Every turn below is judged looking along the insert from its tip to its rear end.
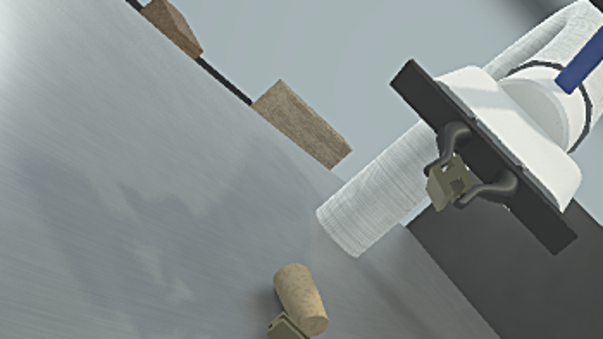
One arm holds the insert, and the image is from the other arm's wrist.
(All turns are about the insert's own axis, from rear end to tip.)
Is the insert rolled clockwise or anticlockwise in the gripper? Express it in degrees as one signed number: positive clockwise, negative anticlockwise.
16
